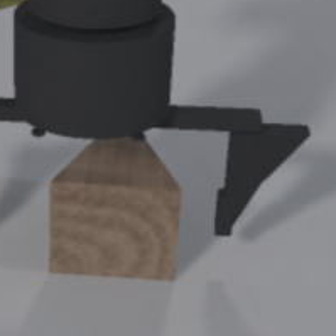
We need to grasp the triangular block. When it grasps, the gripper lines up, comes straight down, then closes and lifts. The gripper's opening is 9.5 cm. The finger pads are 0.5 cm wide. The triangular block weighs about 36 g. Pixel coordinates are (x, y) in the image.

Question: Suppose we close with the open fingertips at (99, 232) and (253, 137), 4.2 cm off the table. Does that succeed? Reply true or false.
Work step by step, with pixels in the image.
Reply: Way in: clear.
Between the pads: nothing. They close 0.3 cm short of it.
Answer: false
